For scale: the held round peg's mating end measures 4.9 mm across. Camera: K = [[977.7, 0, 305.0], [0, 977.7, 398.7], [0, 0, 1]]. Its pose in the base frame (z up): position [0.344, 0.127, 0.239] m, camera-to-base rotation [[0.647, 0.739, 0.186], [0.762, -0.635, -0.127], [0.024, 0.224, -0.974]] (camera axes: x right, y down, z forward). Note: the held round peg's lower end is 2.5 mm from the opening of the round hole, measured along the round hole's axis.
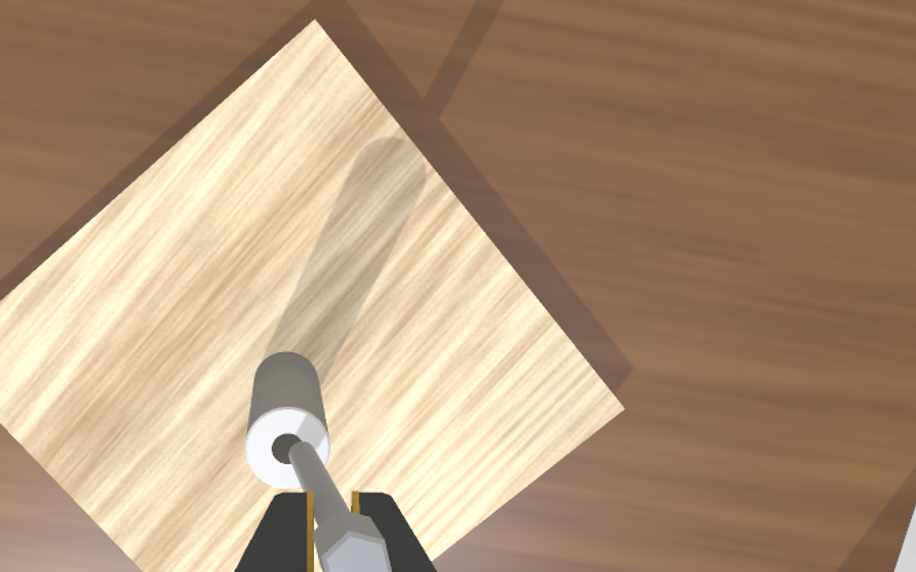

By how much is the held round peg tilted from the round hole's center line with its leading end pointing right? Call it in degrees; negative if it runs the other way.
-5
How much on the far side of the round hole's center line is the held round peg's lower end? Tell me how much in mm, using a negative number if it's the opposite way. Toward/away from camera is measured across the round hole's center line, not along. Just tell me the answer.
0.5
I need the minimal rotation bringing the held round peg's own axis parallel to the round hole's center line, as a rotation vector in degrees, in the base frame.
[6, 0, 0]
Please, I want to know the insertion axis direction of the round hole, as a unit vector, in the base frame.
[0.00, 0.00, -1.00]
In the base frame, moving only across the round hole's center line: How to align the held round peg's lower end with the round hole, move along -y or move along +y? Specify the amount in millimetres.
1.7 mm -y
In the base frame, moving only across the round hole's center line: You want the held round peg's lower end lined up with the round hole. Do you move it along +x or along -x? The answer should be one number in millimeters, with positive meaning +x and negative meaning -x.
-2.0
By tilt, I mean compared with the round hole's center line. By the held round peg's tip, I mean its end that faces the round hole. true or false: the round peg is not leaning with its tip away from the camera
false
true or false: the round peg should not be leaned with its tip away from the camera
true
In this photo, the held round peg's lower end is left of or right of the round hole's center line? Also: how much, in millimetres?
2.6 mm right
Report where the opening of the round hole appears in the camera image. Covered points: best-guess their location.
(287, 448)
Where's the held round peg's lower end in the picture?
(302, 454)
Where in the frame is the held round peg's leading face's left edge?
(288, 455)
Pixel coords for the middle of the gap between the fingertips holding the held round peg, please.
(332, 500)
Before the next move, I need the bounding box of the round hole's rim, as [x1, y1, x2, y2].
[271, 433, 303, 464]
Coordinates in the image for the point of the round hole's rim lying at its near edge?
(287, 433)
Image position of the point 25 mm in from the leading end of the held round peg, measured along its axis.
(318, 487)
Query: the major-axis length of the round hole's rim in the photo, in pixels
32
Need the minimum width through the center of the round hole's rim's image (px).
31
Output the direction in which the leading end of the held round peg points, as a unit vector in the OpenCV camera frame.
[-0.10, -0.15, 0.98]
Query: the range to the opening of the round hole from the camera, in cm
17.8 cm
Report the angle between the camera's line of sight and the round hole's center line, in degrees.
16
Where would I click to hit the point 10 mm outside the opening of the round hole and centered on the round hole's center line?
(288, 464)
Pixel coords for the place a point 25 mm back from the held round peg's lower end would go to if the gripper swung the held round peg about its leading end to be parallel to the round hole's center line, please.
(305, 499)
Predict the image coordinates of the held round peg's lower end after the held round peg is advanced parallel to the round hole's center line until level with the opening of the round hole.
(301, 450)
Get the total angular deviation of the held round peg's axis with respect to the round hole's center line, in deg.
6
